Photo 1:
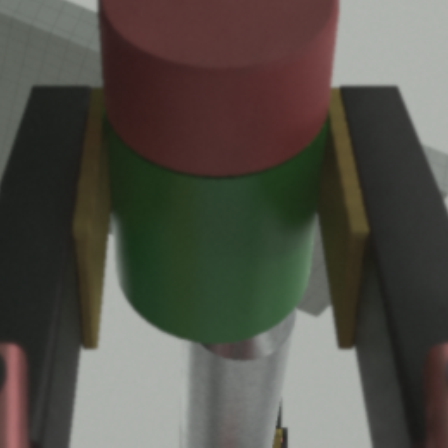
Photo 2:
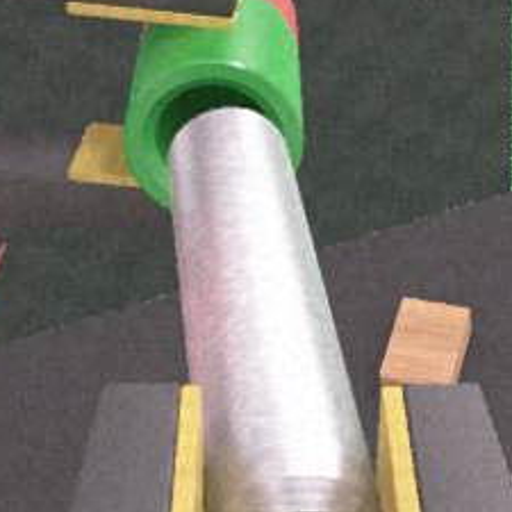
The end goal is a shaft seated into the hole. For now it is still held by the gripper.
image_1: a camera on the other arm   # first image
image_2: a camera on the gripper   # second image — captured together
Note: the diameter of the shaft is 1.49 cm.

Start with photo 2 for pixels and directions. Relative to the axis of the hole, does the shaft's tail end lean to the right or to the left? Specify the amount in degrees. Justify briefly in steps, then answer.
Tip at [226, 154]
50 mm back along its center line: [274, 416]
If it were straight, that would be at [214, 406]
The difference has a component of 60.7 px to the right
At about 10.91 px/mm, that's 60.7 / 10.91 = 5.6 mm
Its tail end leans asin(5.6 / 50) = 6° that way, so its tip points to the left
Answer: 6° right
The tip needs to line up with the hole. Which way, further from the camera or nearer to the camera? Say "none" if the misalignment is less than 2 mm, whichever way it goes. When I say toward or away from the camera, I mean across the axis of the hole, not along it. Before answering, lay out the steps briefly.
Photo 2: tip at [226, 154], hole at [213, 144]
Photo 1: tip at [240, 298], hole at [212, 260]
Let g be the gap along the axis, d the offset away from photo 2's camera, and s the offset to the right in photo 2
s ≈ 1.8 mm
In photo 2 it looks 1.2 mm out along the axis: 0.45 g + 0.89 d - 0.01 s = 1.2
In photo 1 it looks 4.8 mm out along the axis: 0.62 g + 0.02 d - 0.79 s = 4.8
Solving: g = 10.2 mm, d = -3.8 mm
Answer: further
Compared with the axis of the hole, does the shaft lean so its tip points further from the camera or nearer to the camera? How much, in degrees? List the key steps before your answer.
If it were straight, the shaft would be seen about 27° from end-on
It's seen about 29° from end-on
Its tail end leans 29 - 27 = 2° further from the camera, so its tip points nearer to the camera
Answer: 2° nearer
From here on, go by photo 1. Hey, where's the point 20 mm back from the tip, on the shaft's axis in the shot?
[232, 370]
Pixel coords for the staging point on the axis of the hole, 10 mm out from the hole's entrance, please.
[211, 309]
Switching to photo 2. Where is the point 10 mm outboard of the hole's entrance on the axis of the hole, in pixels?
[210, 180]
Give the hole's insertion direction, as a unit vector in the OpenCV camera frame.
[0.00, -0.53, 0.85]
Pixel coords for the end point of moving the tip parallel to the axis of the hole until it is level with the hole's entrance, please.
[228, 118]
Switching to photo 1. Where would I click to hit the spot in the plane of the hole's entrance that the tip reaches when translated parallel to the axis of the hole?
[243, 248]
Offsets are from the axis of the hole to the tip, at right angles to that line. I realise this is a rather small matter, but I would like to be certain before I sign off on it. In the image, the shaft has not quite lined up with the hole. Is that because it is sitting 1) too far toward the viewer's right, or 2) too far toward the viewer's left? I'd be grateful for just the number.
1
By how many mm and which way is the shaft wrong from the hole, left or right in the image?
3.7 mm right
